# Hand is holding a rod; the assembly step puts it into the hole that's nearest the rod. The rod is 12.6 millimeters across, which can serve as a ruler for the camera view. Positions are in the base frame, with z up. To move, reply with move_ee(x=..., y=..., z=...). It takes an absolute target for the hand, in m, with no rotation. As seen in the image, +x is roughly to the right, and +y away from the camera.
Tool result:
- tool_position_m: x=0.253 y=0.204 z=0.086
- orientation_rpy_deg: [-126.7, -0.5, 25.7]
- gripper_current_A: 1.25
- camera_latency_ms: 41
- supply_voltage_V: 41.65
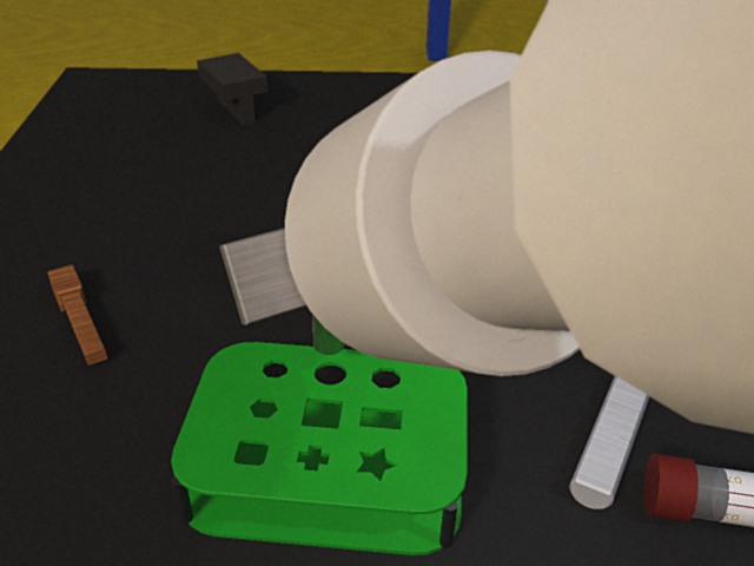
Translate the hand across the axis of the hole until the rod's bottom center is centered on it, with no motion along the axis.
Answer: move_ee(x=0.253, y=0.203, z=0.086)
